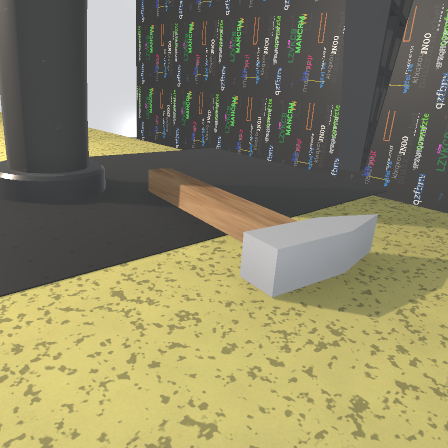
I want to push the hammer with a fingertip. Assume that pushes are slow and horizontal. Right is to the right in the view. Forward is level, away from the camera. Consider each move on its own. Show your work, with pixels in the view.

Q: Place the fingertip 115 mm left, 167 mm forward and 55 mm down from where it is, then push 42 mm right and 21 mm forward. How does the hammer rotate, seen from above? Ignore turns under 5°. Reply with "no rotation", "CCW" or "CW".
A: Center of mass: (297, 243)
Path: (141, 184) to (193, 182)
Looking along the push, its line passes 150 mm left of the center of mass.
Pushing on the left turns it clockwise.
Answer: CW

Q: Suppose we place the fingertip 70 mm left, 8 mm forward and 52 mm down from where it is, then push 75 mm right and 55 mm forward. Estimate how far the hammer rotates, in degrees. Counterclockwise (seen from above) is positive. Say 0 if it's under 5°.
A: Center of mass: (297, 243)
Path: (172, 269) to (312, 236)
The line of the push goes through the center of mass.
That leaves almost no lever to turn it.
Answer: 0

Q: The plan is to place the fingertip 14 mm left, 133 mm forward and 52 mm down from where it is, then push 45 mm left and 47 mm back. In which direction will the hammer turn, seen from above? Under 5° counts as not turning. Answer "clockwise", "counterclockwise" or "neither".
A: Center of mass: (297, 243)
Path: (267, 200) to (204, 216)
Looking along the push, its line passes 60 mm right of the center of mass.
Pushing on the right turns it counterclockwise.
Answer: counterclockwise

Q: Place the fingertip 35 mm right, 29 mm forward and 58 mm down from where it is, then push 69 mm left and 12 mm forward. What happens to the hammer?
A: Center of mass: (297, 243)
Path: (382, 272) to (247, 254)
Looking along the push, its line passes 19 mm left of the center of mass.
Pushing on the left turns it clockwise.
Answer: It slides, and turns clockwise by about 15° (seen from above).
